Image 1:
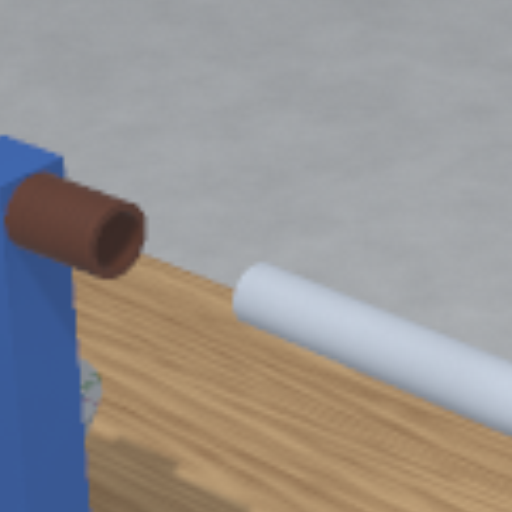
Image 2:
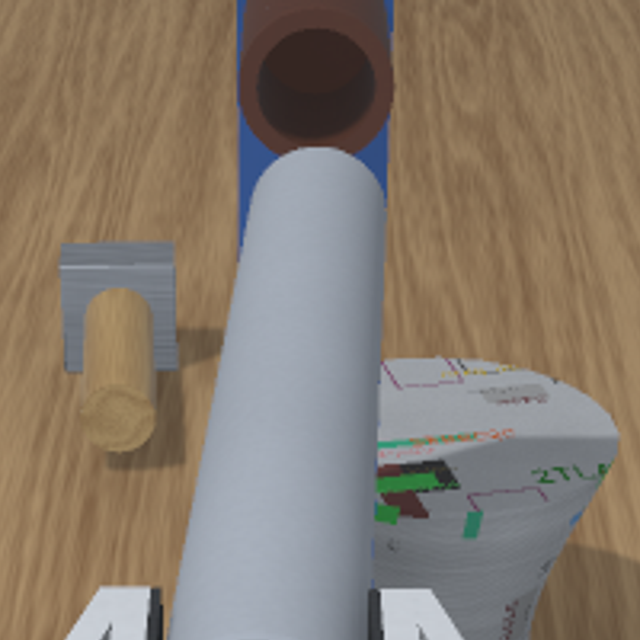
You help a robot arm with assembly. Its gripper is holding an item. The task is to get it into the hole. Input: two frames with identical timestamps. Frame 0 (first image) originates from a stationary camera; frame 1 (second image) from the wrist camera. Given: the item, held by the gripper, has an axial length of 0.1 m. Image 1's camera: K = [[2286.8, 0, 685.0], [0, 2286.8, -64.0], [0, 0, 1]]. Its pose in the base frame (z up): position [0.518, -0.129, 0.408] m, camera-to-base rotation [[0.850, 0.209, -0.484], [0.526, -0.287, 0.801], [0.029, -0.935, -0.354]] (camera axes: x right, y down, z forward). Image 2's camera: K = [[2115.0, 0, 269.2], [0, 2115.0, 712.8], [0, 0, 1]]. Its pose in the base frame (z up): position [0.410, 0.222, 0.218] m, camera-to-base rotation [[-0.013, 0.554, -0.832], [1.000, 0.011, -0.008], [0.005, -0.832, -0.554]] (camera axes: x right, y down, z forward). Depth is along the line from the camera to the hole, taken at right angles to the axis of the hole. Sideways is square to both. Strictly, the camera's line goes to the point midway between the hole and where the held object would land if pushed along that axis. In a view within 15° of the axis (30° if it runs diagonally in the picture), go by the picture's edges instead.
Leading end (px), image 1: (255, 292)
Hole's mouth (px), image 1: (117, 241)
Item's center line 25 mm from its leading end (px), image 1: (334, 325)
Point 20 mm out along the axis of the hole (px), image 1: (178, 263)
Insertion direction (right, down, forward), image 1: [-0.85, -0.21, 0.48]
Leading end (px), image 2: (318, 213)
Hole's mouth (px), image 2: (316, 88)
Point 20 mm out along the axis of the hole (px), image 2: (317, 140)
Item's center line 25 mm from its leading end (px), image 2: (307, 303)
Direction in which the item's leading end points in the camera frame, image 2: [0.06, -0.55, 0.83]
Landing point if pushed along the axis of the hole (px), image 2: (316, 87)
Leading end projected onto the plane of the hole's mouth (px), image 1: (117, 240)
